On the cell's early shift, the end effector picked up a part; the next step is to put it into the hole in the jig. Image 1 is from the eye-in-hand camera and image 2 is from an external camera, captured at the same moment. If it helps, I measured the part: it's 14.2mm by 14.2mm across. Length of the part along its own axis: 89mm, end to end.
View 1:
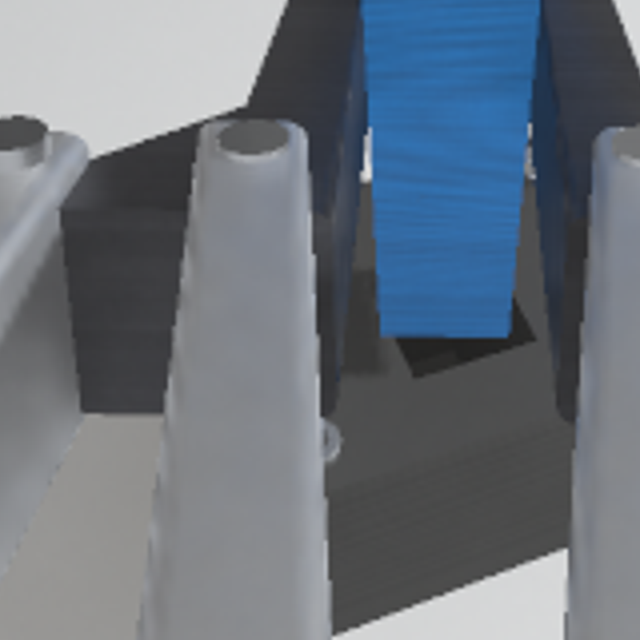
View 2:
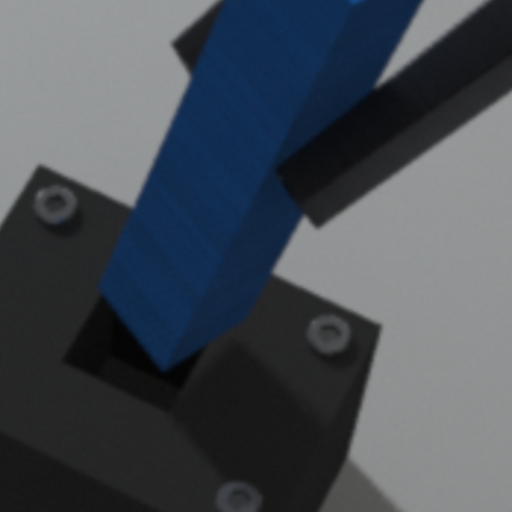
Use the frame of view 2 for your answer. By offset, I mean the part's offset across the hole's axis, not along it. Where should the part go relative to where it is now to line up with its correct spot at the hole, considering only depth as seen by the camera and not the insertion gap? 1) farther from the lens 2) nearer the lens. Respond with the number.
2
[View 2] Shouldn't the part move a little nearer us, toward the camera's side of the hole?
Yes
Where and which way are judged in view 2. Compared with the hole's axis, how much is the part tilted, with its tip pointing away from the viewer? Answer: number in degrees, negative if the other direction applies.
0
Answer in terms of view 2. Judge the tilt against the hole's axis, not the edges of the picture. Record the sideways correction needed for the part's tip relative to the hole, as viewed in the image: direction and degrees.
Right, 10°
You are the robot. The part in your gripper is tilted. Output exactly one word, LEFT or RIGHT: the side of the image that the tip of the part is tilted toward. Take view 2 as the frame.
LEFT
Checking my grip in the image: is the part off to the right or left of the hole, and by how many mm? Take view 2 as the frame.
Right, 3.4 mm
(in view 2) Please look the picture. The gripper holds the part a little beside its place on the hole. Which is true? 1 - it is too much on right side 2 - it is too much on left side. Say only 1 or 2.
1
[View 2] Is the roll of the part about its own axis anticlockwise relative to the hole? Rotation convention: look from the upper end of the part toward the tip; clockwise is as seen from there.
no
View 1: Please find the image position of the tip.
(445,280)
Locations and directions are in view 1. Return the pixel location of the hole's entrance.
(449,305)
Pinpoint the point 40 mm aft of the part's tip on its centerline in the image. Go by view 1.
(449,75)
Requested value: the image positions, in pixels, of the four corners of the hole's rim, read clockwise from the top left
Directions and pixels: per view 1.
(362,271), (480,236), (537,340), (414,379)
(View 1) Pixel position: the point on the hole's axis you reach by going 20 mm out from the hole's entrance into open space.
(472,203)
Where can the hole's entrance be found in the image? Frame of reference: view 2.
(142,340)
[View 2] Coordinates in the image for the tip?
(172,303)
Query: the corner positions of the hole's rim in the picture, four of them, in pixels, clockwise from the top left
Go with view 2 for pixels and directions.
(116,268), (222,319), (168,413), (61,361)
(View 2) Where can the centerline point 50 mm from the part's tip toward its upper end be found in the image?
(267,112)
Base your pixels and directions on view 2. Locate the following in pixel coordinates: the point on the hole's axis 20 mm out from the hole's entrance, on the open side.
(149,268)
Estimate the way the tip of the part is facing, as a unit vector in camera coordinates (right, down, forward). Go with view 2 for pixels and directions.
[-0.18, 0.50, 0.85]
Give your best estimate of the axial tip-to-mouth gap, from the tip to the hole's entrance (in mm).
9.5 mm
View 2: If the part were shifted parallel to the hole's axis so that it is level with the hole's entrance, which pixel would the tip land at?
(168,336)
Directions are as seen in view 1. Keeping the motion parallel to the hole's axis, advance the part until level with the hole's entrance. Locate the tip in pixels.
(434,326)
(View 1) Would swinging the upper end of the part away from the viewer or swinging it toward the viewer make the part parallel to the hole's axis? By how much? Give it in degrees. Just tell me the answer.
away, 8°
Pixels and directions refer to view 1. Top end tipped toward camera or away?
toward
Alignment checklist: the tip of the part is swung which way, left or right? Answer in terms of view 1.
right
